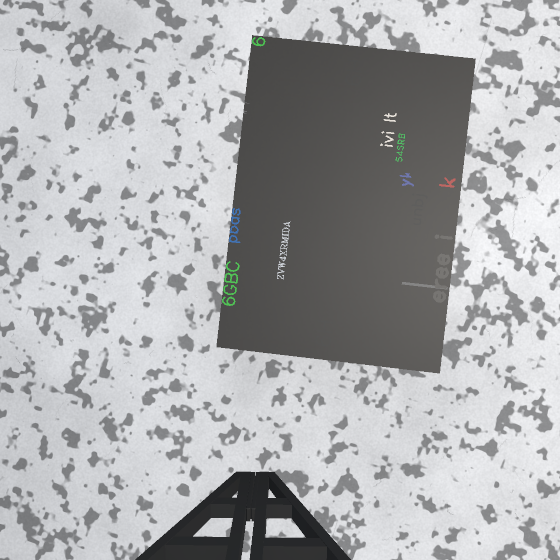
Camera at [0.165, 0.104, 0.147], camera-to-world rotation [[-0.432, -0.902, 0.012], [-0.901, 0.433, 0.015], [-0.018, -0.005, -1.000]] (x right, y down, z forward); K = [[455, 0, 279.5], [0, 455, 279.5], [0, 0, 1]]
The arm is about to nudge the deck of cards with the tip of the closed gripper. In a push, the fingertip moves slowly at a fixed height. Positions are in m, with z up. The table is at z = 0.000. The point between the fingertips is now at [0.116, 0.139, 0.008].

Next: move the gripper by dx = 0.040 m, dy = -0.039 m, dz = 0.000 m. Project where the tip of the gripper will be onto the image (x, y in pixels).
[312, 303]

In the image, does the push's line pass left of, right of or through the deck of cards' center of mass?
Through it

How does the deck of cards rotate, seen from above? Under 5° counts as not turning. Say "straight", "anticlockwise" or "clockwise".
straight
